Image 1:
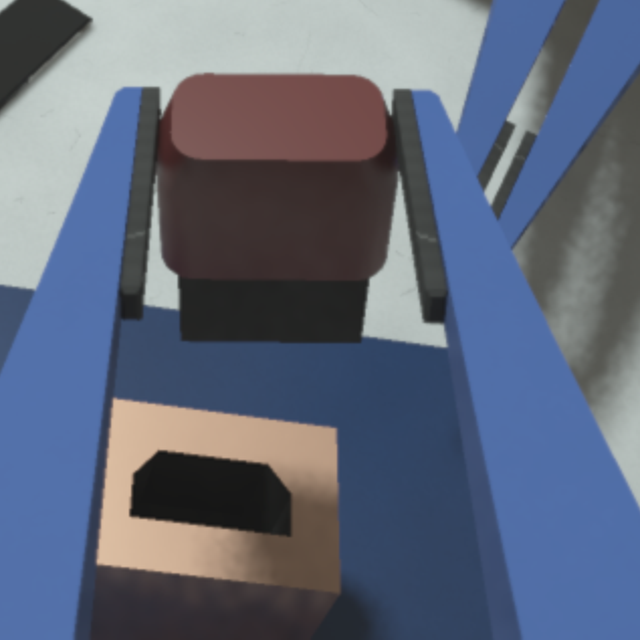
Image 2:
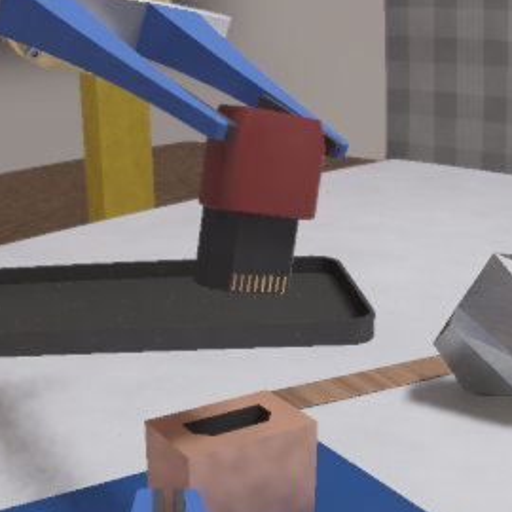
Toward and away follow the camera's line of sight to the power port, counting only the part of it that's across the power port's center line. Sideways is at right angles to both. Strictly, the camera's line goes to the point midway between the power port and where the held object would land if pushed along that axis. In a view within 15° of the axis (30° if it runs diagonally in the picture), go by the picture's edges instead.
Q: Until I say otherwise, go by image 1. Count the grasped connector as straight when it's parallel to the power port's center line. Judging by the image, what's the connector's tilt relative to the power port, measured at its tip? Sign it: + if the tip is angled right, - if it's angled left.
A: 10°

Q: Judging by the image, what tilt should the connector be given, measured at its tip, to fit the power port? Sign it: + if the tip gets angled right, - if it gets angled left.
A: -10°

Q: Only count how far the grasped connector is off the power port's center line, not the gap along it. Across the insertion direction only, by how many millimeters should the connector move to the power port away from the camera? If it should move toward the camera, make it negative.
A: -7 mm

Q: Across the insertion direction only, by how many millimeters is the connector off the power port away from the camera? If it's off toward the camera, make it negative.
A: +7 mm

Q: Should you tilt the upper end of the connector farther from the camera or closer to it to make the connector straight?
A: farther

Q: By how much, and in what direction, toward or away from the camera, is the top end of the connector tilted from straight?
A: 6° toward the camera

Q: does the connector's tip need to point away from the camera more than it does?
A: no
